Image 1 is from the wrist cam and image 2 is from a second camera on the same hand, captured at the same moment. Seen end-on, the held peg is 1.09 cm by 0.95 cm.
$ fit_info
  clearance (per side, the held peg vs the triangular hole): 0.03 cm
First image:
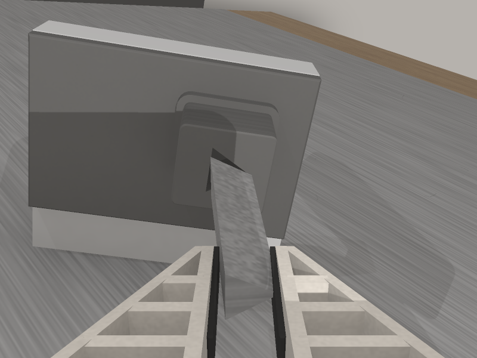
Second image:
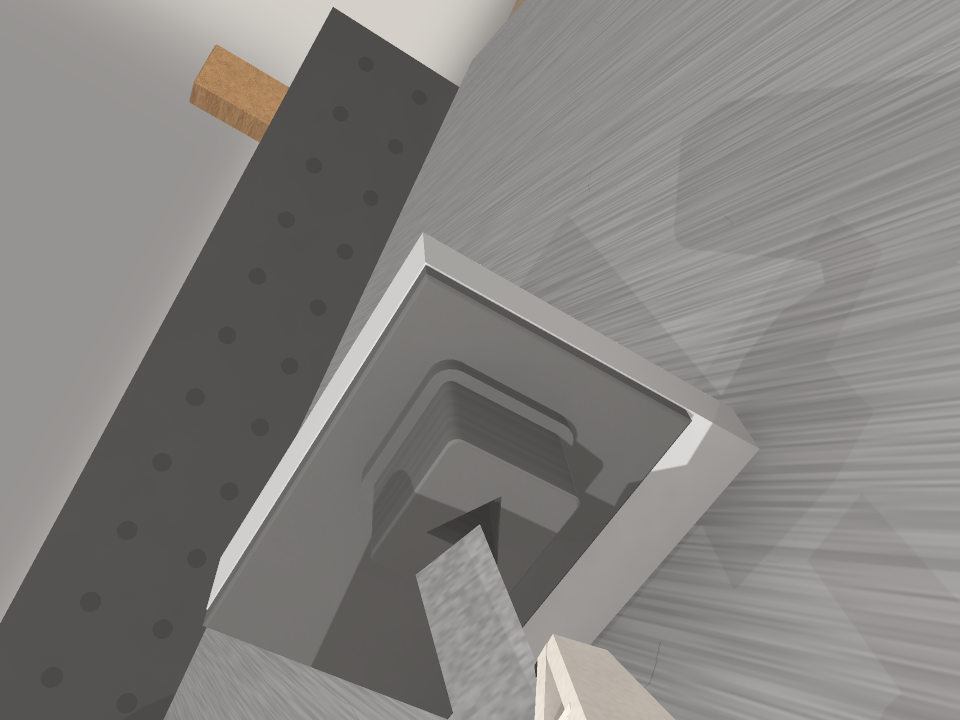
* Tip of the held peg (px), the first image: [224, 176]
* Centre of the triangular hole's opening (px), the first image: [223, 172]
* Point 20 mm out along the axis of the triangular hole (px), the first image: [222, 211]
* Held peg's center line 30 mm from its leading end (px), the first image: [238, 265]
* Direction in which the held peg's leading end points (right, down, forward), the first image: [-0.11, -0.55, 0.83]
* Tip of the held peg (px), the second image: [462, 563]
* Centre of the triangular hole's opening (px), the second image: [475, 531]
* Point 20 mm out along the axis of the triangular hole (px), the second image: [487, 633]
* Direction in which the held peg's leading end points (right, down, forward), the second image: [-0.23, -0.41, 0.88]
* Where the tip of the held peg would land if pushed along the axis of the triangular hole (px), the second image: [458, 524]
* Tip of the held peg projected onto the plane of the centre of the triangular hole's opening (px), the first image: [224, 161]

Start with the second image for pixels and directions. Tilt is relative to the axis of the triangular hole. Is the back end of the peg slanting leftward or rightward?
It slants rightward.

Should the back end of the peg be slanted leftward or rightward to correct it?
It should be slanted leftward.

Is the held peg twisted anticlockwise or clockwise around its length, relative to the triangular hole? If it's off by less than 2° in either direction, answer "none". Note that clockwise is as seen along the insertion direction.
Anticlockwise

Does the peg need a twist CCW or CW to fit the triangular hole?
It needs a 9° twist CW.

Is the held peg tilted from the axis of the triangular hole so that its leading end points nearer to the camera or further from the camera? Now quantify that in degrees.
Further, 1°

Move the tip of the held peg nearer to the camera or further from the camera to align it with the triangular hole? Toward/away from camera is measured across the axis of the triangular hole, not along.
Further

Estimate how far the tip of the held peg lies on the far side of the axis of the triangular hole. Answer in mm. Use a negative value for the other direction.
-1.6
